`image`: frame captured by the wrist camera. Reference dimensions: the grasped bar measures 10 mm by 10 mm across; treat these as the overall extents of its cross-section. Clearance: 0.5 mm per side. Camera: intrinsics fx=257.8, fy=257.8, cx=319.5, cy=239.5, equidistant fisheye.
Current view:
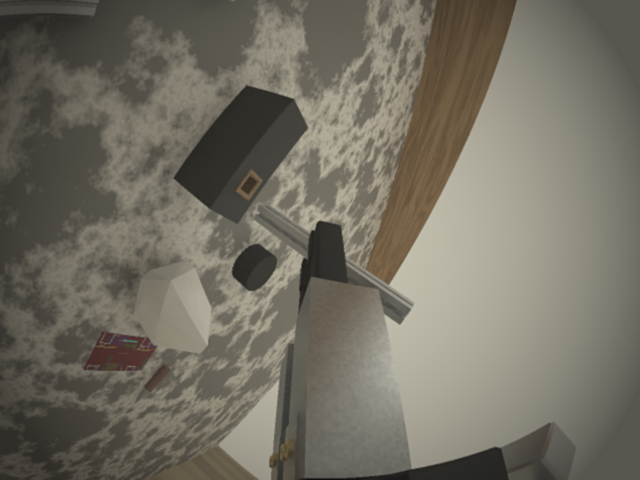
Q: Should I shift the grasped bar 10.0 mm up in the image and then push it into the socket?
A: Not yet. Tilt the grasped bar's tail end 4 degrees farther from the camera, pivoting on its tip. Turn it 23 degrees clockwise, as seen from its tail end. Then make that move, and guide it straight in.
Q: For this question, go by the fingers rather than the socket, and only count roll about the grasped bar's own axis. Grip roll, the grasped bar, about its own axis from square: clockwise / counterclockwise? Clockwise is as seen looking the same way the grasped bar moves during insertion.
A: clockwise
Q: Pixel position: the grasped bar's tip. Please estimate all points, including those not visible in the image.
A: (261, 212)
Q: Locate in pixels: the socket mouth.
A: (250, 185)
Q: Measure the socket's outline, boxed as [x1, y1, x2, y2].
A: [241, 175, 258, 195]
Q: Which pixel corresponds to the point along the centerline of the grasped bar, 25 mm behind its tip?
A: (290, 232)
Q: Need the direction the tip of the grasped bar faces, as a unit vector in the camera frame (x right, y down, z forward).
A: [-0.76, -0.51, 0.39]
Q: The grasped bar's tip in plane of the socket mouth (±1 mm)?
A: no
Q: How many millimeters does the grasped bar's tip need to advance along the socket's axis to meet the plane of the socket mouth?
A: 19.6 mm
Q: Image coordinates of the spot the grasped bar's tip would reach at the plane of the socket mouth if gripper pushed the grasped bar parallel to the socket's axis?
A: (241, 198)
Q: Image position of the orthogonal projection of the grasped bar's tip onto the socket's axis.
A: (270, 198)
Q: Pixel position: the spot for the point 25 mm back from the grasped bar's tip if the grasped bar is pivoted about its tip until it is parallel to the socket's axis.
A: (291, 232)
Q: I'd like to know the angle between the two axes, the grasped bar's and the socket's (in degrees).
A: 4
